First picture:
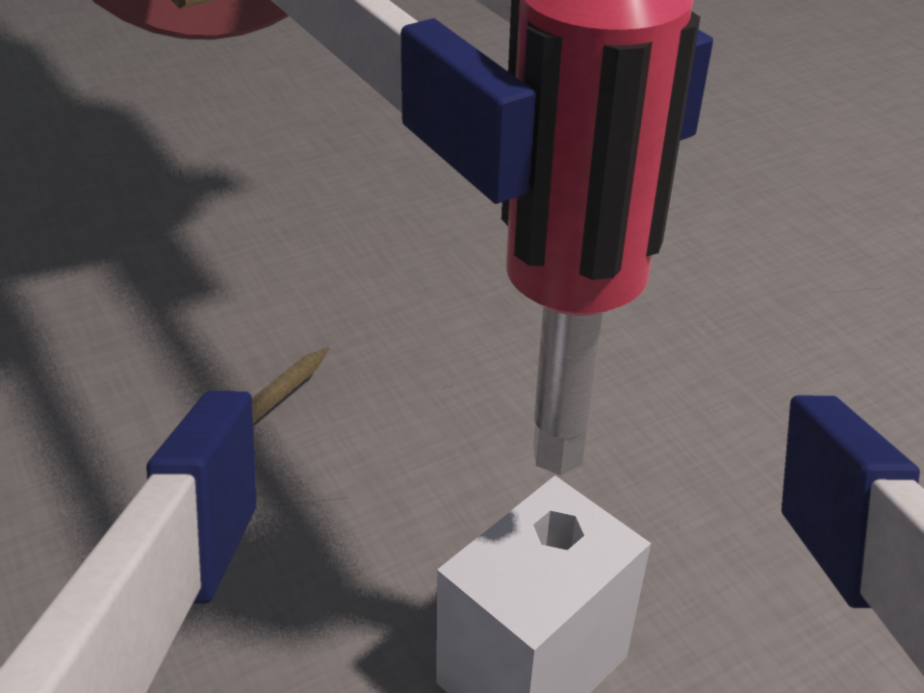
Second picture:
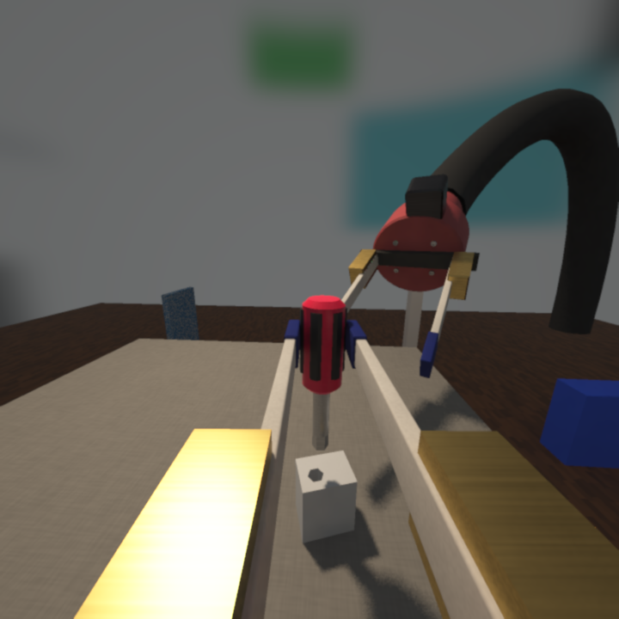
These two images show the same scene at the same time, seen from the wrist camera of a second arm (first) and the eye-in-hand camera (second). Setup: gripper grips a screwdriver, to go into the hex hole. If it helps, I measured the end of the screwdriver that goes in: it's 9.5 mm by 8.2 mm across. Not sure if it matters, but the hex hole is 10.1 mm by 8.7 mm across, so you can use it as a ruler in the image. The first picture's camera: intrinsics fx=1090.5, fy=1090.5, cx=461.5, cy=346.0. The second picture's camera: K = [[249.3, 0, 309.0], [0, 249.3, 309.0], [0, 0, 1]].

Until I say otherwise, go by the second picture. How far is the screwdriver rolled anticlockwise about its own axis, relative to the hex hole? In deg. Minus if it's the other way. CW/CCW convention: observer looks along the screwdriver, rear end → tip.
-13
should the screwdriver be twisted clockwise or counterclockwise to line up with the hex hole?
counterclockwise
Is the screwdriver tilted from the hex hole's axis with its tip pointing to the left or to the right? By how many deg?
0 deg
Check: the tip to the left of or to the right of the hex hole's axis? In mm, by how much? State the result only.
right, 2.3 mm
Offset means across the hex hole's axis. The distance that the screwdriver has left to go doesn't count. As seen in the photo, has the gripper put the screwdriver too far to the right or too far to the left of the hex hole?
It has put it too far to the right.
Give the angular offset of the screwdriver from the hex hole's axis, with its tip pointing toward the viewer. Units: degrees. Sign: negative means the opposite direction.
0
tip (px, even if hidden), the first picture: (557, 457)
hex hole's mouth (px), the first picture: (558, 530)
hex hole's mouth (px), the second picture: (315, 474)
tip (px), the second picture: (320, 445)
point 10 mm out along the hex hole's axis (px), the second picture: (315, 461)
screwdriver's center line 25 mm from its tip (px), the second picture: (321, 409)
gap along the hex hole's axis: 21.6 mm
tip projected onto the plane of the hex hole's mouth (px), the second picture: (319, 475)
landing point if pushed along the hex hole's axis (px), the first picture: (548, 534)
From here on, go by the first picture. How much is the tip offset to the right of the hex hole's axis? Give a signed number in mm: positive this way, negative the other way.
-1.8
